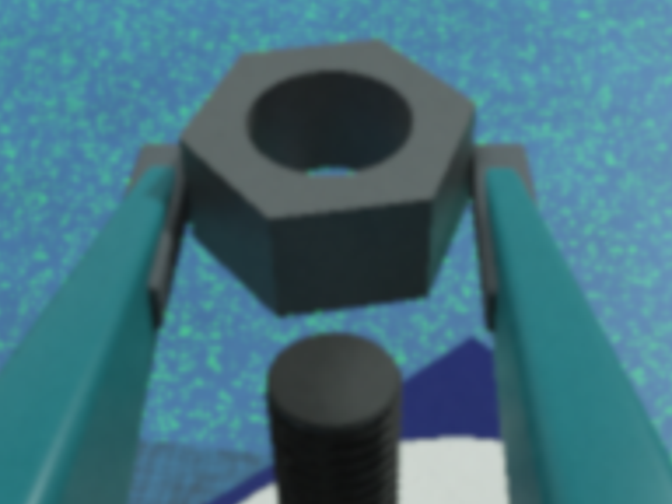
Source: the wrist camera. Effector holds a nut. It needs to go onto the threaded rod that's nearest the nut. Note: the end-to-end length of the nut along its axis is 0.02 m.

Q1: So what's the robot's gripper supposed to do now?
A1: Swing the nut's top 3° away from the camera, pivoting on its lower end. Move the nut 0.9 mm left and 5.5 mm toward the camera. Then slide it straight on.
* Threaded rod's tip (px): (332,376)
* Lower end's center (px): (332,221)
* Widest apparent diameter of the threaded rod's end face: 127 px
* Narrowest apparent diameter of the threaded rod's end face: 93 px
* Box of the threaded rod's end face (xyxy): [269, 331, 396, 425]
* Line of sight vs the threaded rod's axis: 42°
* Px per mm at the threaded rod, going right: 5.9
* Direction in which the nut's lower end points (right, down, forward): [-0.01, 0.81, 0.58]
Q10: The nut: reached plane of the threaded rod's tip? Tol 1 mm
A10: No
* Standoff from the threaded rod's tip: 30.3 mm
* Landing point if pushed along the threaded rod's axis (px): (337,353)
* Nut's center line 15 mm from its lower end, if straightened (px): (329,144)
